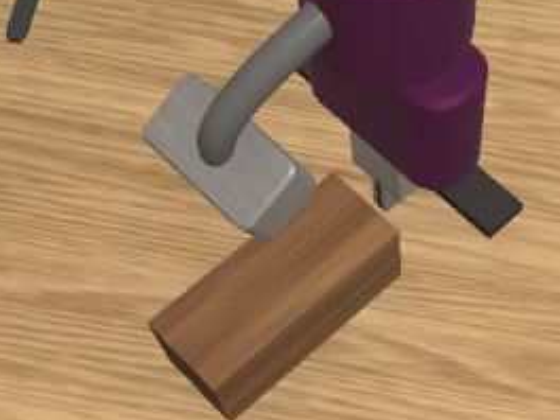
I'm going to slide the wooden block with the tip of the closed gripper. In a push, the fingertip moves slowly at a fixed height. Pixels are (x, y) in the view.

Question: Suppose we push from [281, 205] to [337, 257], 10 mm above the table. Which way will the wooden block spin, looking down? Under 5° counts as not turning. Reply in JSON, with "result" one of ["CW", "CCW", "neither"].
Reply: {"result": "CW"}
